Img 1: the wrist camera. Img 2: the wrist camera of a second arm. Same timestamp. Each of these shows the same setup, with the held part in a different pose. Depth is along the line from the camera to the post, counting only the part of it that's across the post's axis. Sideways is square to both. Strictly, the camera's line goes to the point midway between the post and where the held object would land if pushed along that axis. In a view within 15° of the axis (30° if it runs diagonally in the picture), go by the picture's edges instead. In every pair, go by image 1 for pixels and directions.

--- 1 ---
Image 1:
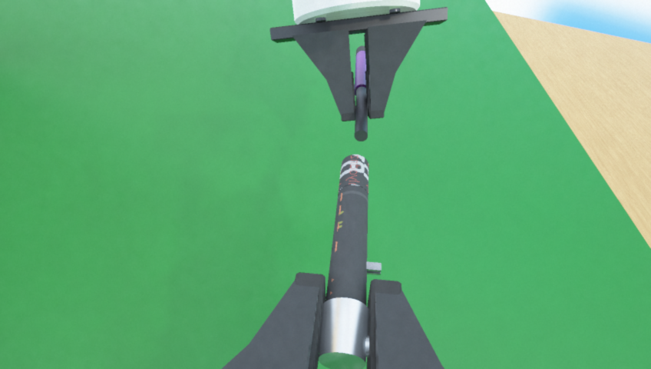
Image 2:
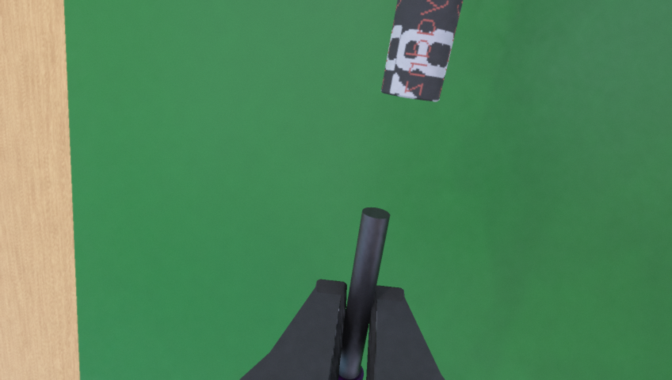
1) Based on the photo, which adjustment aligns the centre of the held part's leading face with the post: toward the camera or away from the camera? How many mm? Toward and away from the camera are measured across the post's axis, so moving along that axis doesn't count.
away, 2.8 mm
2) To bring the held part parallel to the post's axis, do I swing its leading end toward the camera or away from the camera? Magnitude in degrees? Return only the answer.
0°
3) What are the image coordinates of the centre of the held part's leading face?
[355, 165]
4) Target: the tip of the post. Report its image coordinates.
[361, 135]
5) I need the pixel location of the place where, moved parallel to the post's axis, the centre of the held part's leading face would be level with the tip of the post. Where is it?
[356, 130]
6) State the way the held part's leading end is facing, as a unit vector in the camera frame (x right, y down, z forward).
[0.11, -0.66, 0.75]

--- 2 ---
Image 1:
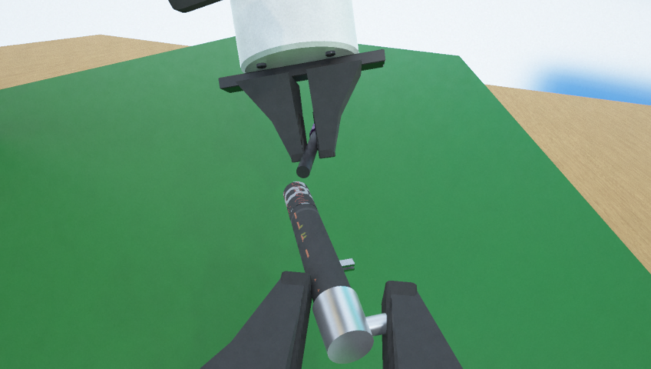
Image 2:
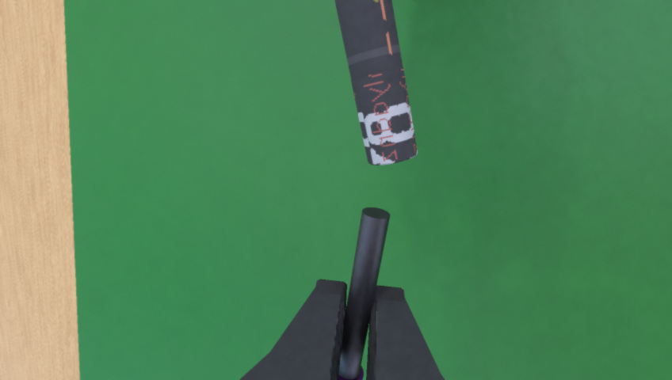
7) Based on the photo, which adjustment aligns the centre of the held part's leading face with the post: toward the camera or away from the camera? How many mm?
toward, 4.0 mm
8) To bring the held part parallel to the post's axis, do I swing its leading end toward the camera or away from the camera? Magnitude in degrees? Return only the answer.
toward, 9°
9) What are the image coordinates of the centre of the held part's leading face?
[296, 192]
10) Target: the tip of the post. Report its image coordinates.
[303, 172]
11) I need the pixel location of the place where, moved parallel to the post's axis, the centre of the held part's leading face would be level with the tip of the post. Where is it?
[301, 179]
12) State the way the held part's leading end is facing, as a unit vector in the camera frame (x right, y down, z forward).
[-0.24, -0.45, 0.86]

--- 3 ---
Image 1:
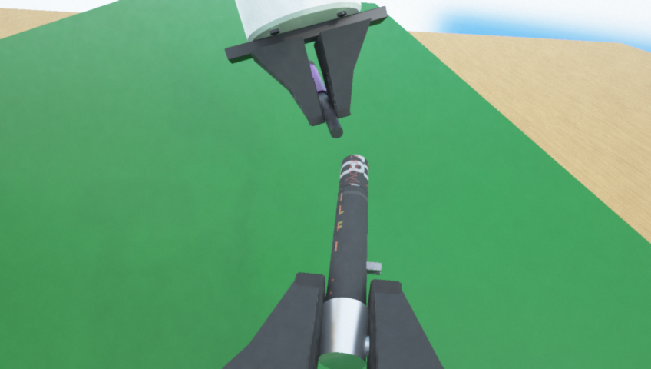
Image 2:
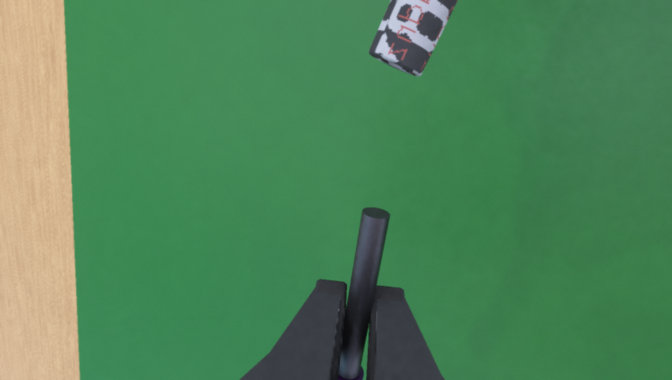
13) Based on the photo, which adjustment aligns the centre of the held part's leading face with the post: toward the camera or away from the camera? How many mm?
away, 0.3 mm
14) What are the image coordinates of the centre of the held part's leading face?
[355, 165]
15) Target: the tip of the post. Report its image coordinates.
[336, 132]
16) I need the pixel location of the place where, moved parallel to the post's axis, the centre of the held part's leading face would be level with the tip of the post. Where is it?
[339, 130]
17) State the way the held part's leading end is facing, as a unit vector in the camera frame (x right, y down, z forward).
[0.11, -0.66, 0.75]

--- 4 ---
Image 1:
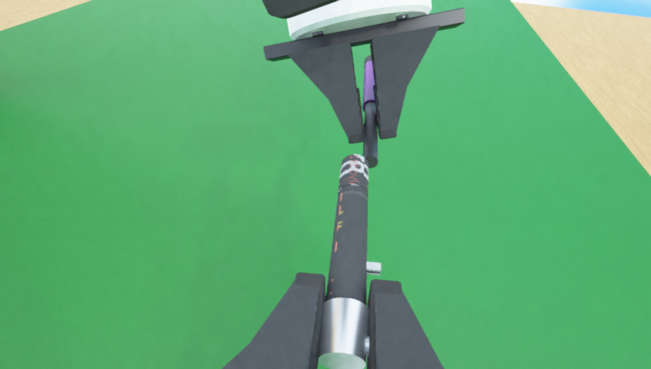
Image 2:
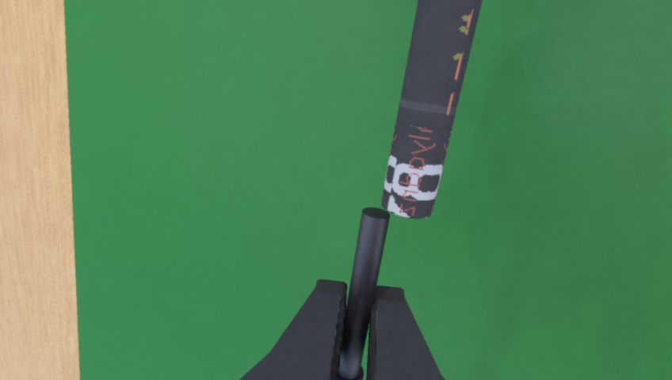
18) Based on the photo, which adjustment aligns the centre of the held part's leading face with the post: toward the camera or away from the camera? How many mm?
away, 0.3 mm
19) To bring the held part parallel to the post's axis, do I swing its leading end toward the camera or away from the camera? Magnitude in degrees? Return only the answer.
0°
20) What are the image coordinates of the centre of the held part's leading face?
[354, 164]
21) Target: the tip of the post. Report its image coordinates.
[370, 162]
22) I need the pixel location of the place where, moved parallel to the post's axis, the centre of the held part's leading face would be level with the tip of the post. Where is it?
[355, 161]
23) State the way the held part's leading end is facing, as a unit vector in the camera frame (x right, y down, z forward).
[0.11, -0.66, 0.75]

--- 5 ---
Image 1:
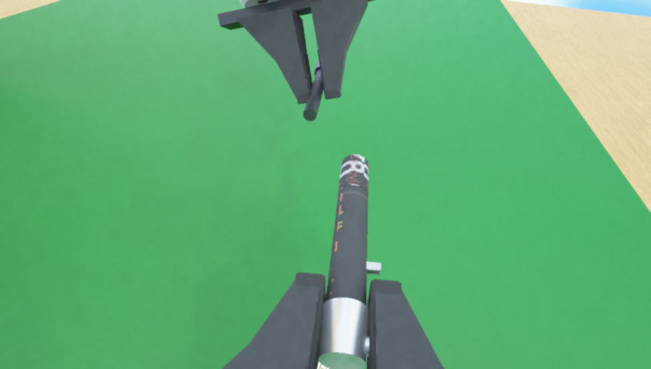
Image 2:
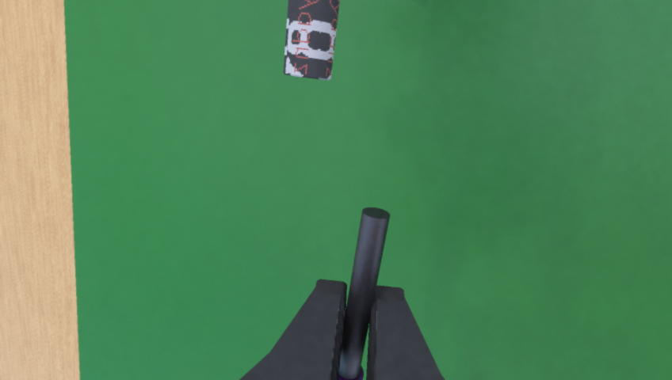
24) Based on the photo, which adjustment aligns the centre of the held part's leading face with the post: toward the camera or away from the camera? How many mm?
toward, 3.7 mm
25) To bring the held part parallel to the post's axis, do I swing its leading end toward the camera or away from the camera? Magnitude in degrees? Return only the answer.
0°
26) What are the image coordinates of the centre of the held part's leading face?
[355, 165]
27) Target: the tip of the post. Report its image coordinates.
[309, 115]
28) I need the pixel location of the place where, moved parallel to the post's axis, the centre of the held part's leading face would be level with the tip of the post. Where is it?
[357, 130]
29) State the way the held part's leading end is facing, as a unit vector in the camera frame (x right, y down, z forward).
[0.11, -0.66, 0.75]
